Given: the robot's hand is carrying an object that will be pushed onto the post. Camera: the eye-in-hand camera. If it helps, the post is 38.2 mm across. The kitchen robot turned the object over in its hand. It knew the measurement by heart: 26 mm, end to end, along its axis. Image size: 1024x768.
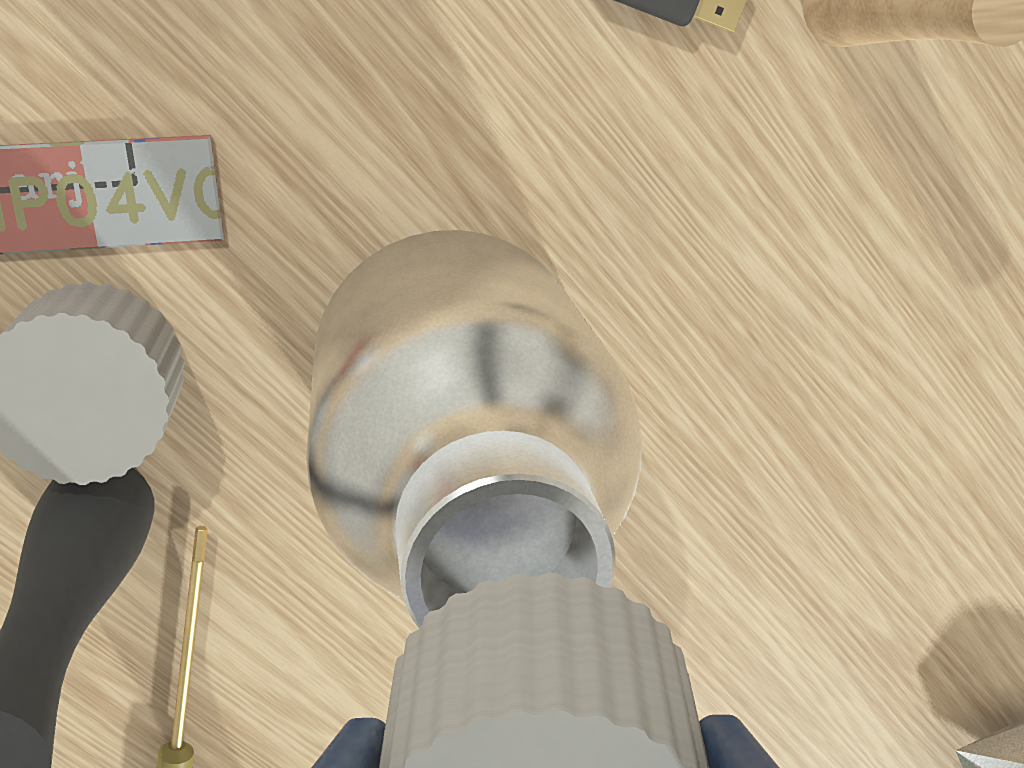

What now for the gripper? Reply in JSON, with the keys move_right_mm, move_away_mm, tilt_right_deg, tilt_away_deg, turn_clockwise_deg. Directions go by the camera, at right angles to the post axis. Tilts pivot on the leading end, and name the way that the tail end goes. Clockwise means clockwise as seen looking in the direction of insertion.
{"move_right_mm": 0.5, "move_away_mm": -0.6, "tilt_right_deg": 10, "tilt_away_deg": -2, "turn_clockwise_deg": 0}

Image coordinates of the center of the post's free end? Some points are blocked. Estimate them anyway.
[510, 574]

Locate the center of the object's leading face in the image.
[540, 694]

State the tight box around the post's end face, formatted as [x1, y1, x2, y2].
[405, 480, 611, 662]

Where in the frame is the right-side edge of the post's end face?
[610, 545]

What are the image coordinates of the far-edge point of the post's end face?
[533, 657]

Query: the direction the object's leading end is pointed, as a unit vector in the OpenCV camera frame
[0.00, -0.43, 0.90]

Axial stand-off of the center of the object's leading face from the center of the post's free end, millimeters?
32.2 mm

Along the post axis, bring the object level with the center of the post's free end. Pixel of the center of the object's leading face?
[508, 578]
